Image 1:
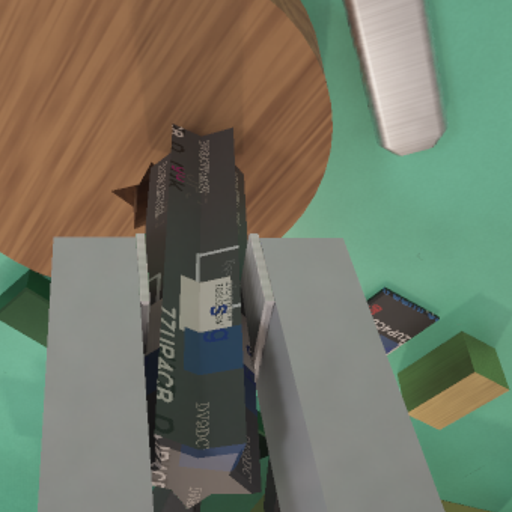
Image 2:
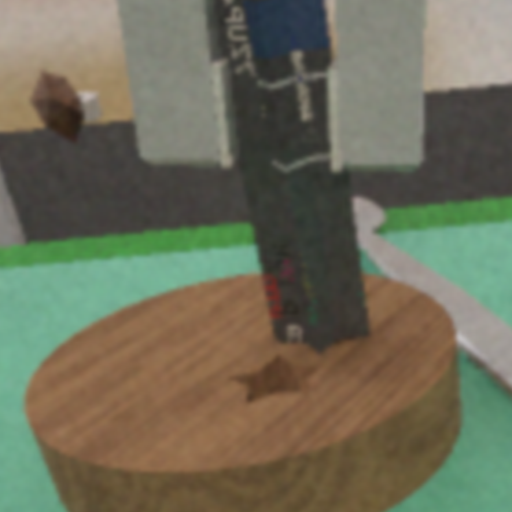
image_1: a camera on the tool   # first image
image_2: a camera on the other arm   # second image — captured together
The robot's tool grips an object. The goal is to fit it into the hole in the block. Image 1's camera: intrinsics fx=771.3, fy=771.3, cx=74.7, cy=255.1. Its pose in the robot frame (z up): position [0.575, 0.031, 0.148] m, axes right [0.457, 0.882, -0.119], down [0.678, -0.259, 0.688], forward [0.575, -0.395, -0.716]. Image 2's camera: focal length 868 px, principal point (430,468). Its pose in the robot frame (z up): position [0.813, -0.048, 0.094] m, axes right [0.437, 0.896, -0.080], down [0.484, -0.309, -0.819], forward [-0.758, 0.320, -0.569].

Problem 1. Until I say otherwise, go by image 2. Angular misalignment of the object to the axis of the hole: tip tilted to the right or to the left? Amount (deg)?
0°

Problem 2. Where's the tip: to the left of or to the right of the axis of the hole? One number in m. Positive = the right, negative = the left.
0.0103

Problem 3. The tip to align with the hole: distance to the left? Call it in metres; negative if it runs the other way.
0.0103

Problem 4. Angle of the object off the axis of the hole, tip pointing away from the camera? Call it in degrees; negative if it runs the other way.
-1

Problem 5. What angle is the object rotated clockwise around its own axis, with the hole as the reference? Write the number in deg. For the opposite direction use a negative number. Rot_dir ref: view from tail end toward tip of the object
-26

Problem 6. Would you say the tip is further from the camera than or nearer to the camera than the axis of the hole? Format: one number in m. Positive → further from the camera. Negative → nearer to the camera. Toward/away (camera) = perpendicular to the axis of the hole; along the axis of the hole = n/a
0.0114

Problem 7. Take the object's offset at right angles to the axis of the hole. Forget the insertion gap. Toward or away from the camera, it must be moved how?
Toward the camera
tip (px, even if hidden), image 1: (198,156)
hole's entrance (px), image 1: (156,199)
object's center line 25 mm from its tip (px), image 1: (197,239)
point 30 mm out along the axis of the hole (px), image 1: (149,300)
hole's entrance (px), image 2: (278,378)
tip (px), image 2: (325,334)
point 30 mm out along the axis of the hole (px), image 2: (245,220)
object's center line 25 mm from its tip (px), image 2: (304,209)
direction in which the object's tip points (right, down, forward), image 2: [0.08, 0.82, 0.56]
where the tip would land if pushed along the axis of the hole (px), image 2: (326,343)
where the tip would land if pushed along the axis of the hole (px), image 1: (198,151)
